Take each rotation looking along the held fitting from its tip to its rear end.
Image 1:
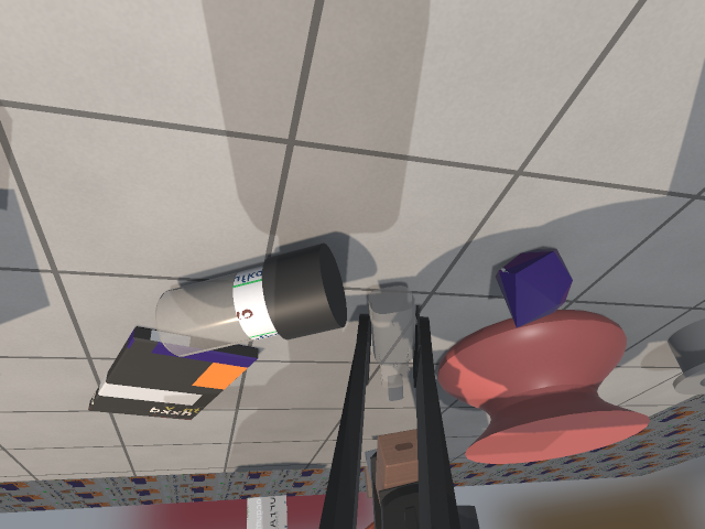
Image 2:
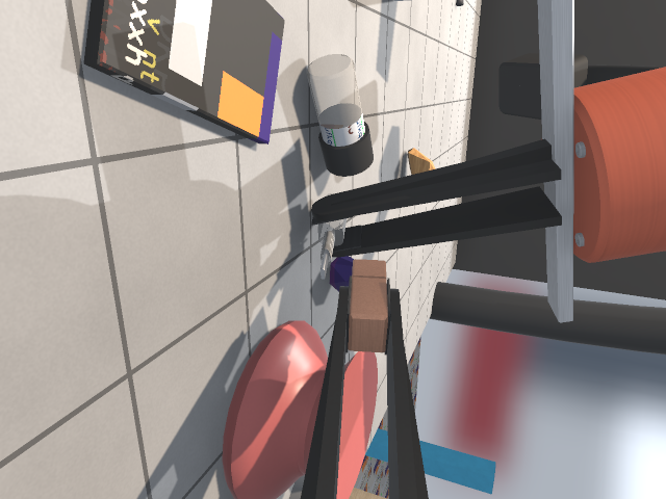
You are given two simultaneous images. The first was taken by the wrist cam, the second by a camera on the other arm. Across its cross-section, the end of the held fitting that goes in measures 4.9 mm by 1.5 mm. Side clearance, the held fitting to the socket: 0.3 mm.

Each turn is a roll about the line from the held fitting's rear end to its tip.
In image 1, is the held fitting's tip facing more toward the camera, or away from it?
Away
